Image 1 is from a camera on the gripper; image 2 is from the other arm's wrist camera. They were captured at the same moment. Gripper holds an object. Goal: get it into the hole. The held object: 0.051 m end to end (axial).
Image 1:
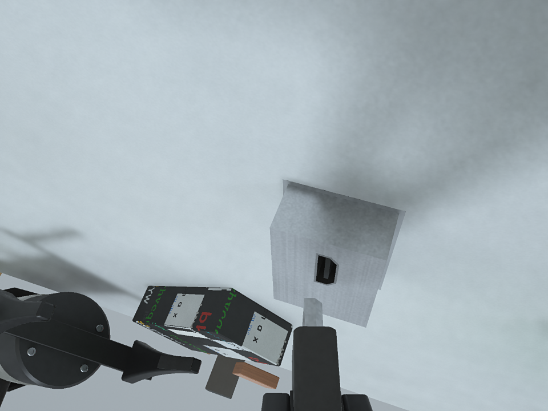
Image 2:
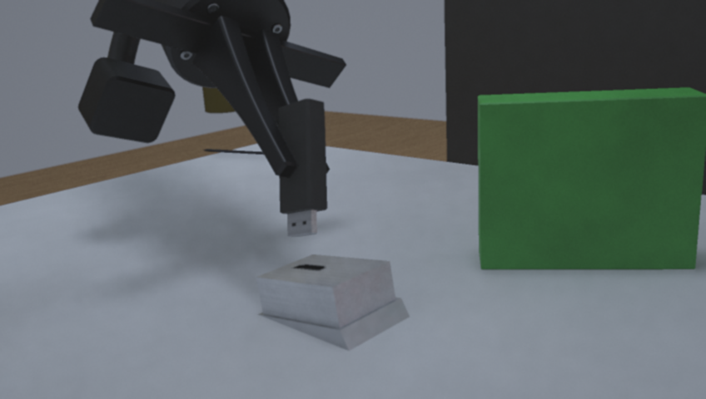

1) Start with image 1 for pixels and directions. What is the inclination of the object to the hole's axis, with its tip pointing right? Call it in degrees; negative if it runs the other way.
-18
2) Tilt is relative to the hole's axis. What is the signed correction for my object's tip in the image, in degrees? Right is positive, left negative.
18°
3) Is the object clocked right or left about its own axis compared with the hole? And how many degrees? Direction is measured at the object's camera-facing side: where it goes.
0°
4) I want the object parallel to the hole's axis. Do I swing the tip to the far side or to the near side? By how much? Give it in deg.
Near side, 10°
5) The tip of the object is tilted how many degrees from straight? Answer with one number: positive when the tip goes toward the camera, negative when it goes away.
-10°
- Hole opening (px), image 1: (326, 271)
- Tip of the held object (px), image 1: (311, 312)
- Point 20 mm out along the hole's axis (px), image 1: (303, 338)
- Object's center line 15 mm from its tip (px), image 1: (313, 367)
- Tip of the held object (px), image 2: (303, 235)
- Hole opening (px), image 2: (310, 267)
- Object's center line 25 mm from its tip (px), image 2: (302, 170)
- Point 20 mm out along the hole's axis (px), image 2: (301, 216)
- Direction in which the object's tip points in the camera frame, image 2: [0.03, 0.99, -0.15]
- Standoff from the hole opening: 12.7 mm
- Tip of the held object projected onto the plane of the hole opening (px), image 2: (309, 267)
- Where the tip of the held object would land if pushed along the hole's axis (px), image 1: (325, 270)
